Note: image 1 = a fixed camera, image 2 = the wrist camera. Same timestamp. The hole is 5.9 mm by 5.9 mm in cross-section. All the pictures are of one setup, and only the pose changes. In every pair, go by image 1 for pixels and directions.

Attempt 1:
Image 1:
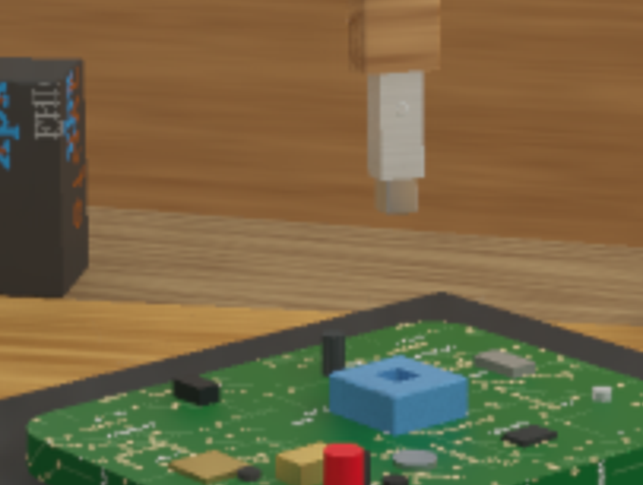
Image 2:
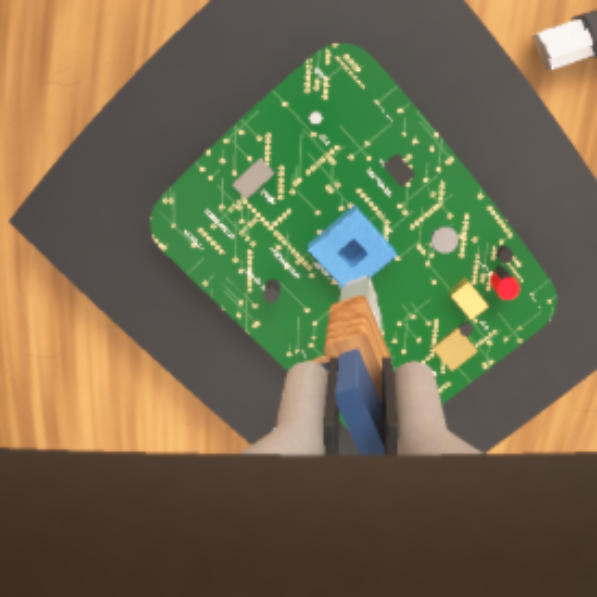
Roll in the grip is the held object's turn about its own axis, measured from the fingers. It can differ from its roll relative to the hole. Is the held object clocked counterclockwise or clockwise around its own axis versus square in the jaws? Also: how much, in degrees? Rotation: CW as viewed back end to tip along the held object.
21° counterclockwise
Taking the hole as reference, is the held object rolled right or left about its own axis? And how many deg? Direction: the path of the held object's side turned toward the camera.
20° left
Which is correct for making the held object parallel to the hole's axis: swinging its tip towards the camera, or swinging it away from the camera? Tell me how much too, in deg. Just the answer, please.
4° away
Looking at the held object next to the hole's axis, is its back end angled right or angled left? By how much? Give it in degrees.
1° left
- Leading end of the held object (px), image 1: [396, 210]

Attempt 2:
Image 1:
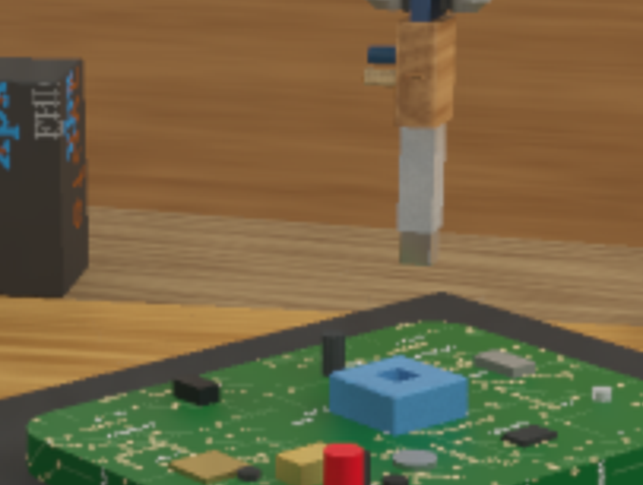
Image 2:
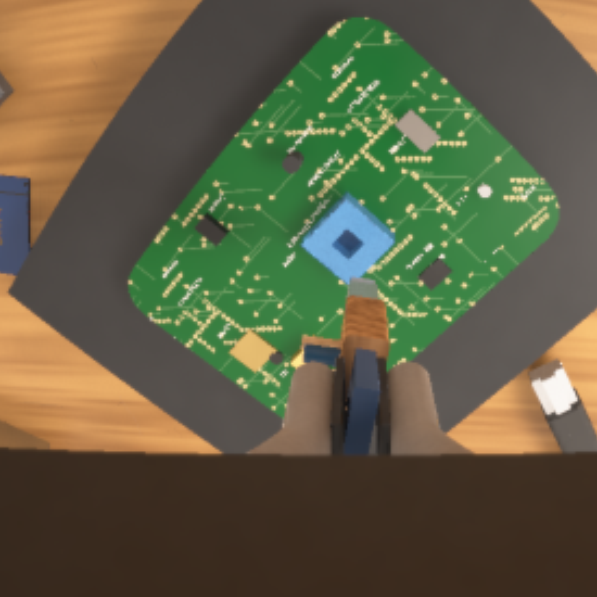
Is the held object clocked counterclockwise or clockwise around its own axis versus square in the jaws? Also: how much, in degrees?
9° clockwise
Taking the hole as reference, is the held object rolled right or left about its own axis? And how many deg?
34° right
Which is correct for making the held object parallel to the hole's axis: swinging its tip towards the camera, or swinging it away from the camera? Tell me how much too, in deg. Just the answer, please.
4° away
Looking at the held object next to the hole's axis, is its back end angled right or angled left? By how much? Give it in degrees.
2° right
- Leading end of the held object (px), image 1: [418, 262]

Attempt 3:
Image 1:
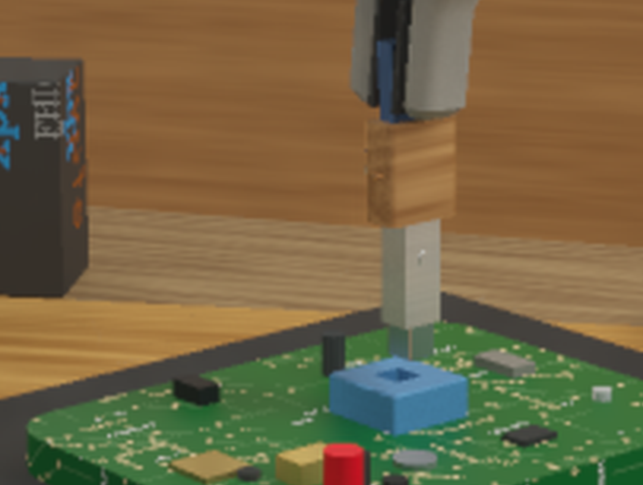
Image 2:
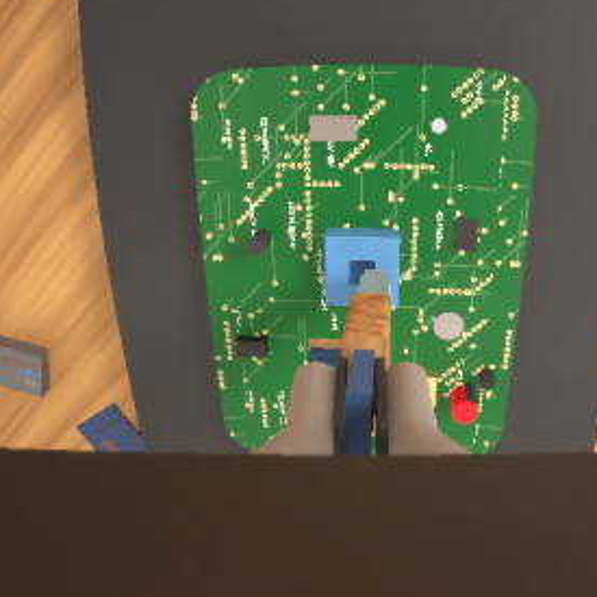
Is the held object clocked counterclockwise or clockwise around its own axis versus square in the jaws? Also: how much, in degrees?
0°
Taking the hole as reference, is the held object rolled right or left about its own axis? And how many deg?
0°
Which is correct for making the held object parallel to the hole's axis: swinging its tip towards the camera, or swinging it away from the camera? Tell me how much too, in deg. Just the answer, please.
0°
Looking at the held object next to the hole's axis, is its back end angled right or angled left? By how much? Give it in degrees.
0°
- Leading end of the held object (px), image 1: [411, 355]
